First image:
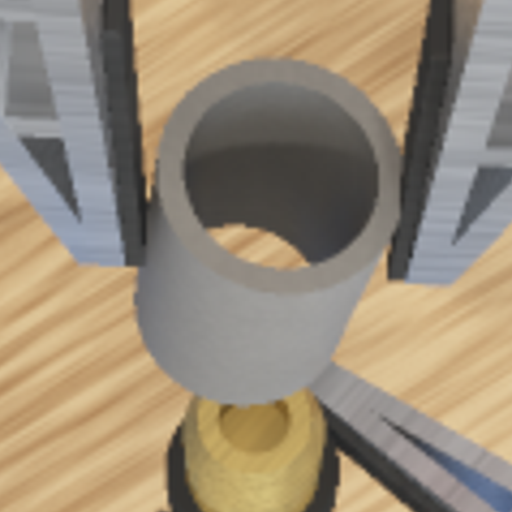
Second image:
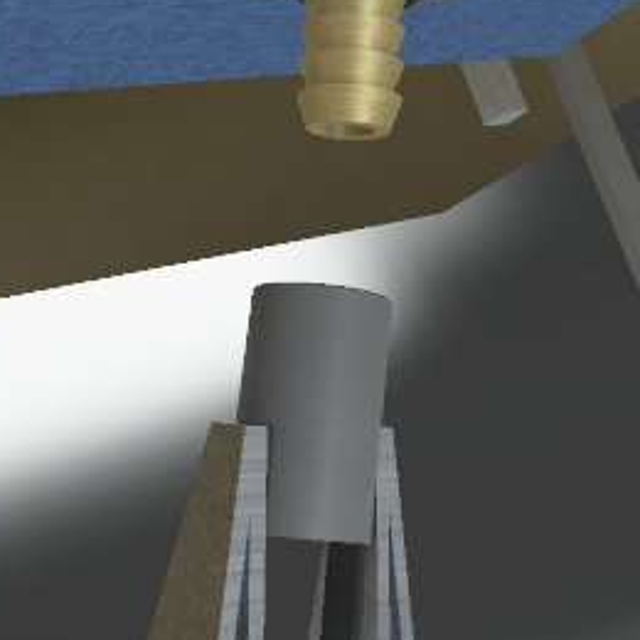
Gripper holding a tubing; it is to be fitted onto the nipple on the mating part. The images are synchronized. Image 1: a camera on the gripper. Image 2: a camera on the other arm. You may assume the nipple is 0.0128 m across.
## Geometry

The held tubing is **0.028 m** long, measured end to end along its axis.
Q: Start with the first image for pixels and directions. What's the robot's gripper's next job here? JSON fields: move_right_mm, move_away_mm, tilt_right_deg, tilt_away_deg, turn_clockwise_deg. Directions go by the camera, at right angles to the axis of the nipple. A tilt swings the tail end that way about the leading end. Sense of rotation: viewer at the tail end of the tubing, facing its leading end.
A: {"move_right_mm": 1.4, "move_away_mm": -3.8, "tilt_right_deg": -6, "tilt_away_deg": 0, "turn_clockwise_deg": 0}
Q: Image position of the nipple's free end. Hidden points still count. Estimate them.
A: (254,419)
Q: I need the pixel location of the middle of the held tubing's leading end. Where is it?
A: (240,304)
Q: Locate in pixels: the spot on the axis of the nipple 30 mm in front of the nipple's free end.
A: (257,308)
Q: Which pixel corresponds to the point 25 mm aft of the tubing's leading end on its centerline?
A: (277,188)
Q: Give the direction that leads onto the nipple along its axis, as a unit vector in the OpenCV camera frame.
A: [-0.08, 0.21, 0.98]
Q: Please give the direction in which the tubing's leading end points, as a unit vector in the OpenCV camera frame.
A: [-0.18, 0.20, 0.96]
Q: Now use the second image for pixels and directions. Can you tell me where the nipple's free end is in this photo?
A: (348,130)
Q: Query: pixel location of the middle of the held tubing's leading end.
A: (322,295)
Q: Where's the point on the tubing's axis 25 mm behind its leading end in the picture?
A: (298,513)
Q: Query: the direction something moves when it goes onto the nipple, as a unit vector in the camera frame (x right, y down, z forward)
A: [0.03, -0.98, 0.20]
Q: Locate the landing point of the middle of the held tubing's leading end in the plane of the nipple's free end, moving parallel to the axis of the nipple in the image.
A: (330,136)
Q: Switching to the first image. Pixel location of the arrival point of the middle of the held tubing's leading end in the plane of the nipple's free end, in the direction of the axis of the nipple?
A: (239,377)
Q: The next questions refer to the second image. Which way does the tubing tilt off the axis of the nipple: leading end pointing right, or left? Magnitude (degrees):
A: right, 3°
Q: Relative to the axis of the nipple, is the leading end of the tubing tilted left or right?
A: right
